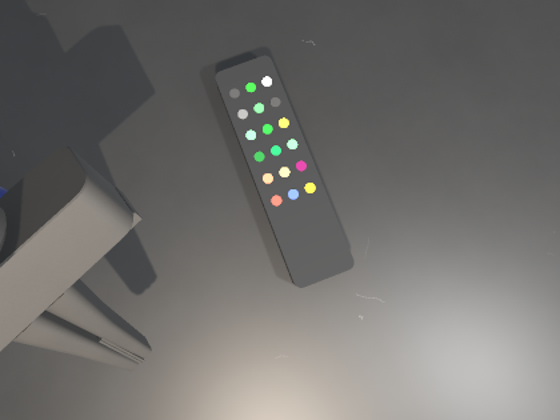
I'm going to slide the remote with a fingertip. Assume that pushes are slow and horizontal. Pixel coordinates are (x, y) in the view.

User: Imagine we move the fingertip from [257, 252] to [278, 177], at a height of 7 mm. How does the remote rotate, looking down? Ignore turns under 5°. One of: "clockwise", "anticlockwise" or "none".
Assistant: anticlockwise
